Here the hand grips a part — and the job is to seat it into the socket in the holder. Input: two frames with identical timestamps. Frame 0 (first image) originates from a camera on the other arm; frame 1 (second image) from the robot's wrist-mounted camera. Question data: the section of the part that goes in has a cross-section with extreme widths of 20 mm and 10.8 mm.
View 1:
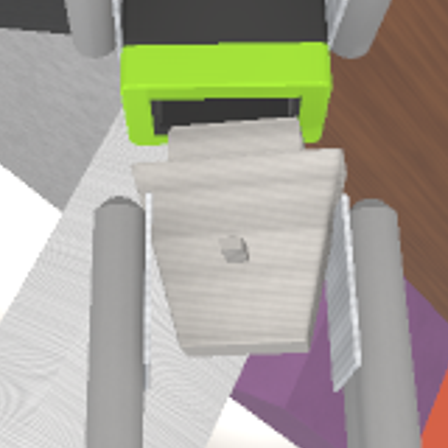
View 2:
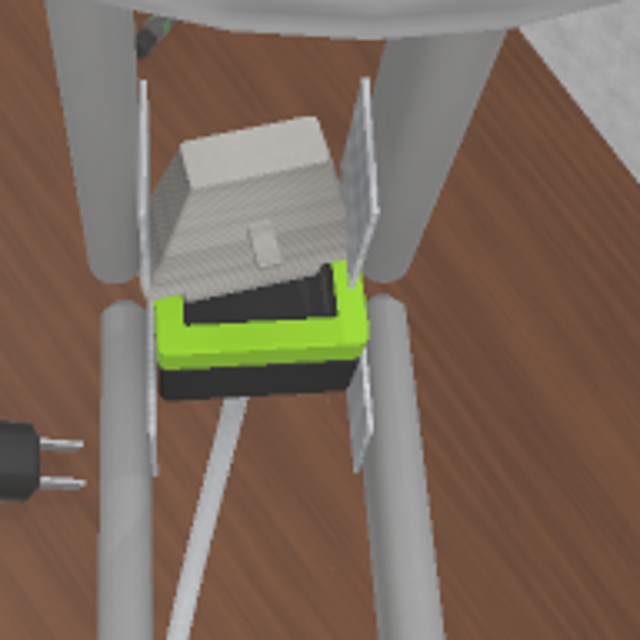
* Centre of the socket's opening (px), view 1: (225, 117)
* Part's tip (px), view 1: (238, 135)
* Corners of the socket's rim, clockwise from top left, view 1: (156, 102), (294, 100), (290, 131), (160, 132)
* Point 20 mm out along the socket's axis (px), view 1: (228, 242)
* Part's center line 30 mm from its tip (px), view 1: (244, 328)
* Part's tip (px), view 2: (242, 257)
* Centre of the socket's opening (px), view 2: (257, 279)
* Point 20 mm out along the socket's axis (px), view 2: (265, 222)
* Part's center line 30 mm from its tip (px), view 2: (253, 162)
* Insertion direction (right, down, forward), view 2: [0.02, 0.41, 0.91]
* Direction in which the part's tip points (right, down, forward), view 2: [0.02, 0.41, 0.91]
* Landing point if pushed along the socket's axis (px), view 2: (242, 262)
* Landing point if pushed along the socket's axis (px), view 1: (237, 124)

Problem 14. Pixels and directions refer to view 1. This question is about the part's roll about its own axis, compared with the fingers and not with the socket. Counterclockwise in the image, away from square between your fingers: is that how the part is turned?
Yes

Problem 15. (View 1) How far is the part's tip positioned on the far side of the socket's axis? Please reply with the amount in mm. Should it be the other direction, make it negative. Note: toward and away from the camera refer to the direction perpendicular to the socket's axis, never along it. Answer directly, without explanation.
+3.0

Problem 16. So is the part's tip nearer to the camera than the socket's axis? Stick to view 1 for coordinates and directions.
No

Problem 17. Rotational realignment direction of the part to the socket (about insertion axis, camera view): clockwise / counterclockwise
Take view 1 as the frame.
clockwise

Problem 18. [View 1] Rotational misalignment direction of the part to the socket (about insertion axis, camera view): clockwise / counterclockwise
counterclockwise
